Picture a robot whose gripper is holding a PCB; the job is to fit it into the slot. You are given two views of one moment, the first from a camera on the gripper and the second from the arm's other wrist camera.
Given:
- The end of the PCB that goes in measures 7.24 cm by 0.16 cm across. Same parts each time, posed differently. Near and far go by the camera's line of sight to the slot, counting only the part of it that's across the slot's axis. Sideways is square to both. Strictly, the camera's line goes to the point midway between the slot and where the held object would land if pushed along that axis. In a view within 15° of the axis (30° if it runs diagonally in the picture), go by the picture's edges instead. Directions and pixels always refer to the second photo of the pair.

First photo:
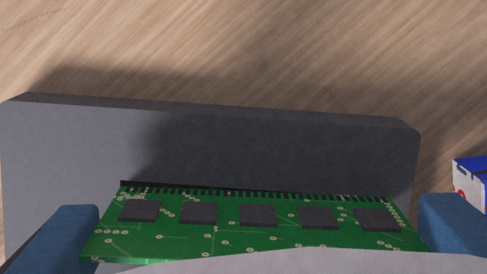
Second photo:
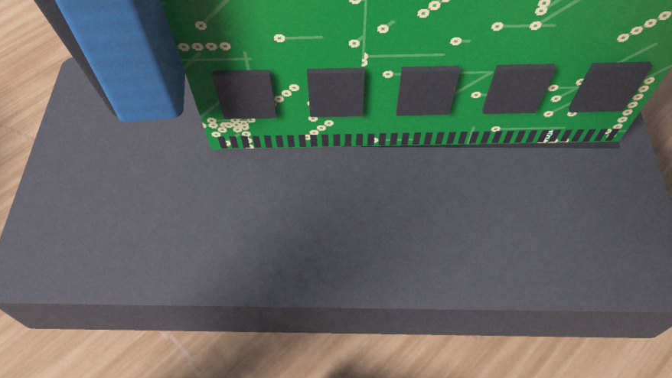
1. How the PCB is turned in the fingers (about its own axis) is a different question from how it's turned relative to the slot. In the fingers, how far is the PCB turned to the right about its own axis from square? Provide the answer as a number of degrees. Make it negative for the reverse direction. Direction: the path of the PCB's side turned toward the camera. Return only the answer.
-4
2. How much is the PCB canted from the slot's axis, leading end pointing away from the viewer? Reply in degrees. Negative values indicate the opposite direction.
1
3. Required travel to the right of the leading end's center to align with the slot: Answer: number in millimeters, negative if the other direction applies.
-0.1
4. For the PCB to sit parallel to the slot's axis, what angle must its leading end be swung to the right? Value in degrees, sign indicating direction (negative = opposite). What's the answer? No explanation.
0

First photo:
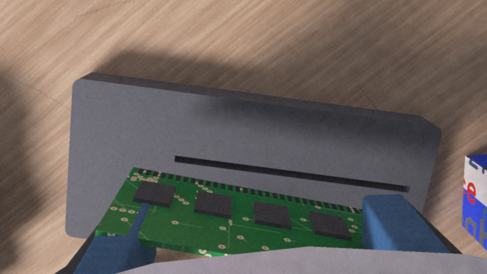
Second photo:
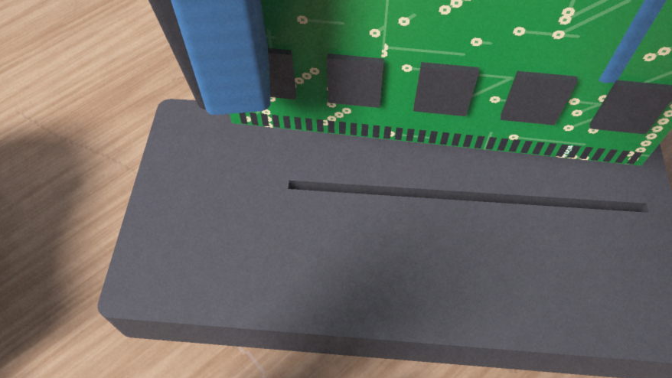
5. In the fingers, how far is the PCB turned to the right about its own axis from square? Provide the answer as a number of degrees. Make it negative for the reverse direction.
-13
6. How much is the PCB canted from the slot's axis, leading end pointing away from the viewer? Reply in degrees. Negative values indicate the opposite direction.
0
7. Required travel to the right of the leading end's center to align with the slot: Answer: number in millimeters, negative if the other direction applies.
9.1
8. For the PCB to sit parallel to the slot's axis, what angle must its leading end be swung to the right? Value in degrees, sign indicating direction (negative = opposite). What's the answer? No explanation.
0

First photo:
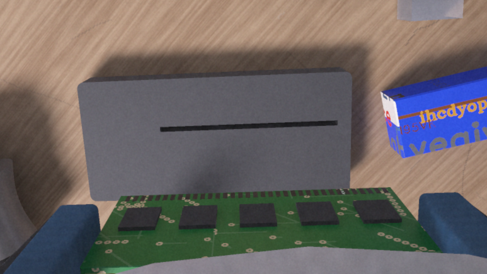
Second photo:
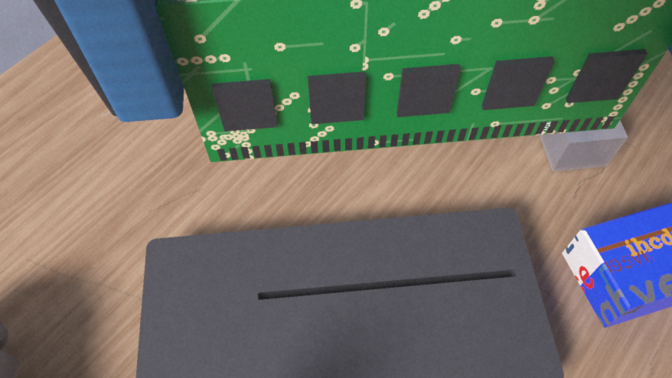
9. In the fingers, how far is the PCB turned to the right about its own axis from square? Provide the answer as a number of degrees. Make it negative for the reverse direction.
0
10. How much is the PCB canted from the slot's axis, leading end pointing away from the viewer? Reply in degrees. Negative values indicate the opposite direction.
0
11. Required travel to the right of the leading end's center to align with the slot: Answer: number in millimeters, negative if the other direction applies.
0.0
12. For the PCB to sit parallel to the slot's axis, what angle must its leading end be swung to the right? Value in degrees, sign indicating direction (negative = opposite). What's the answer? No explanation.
0

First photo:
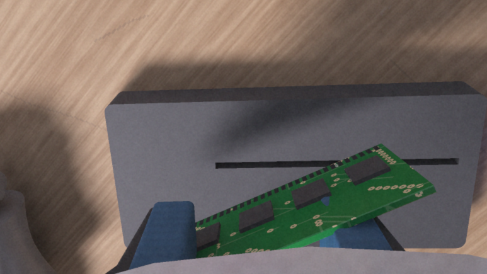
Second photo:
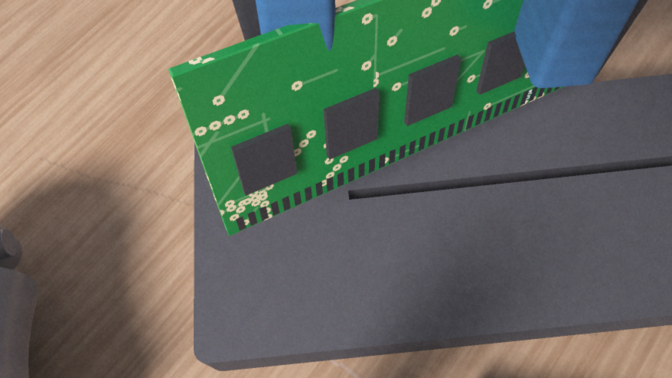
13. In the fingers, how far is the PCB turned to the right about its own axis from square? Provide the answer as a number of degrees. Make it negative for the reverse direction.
22
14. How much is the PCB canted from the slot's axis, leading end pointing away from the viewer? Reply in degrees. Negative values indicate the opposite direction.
-10
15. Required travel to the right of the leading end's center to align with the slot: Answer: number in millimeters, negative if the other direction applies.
20.3
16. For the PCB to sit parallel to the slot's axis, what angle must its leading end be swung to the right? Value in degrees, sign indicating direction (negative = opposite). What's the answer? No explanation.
-4
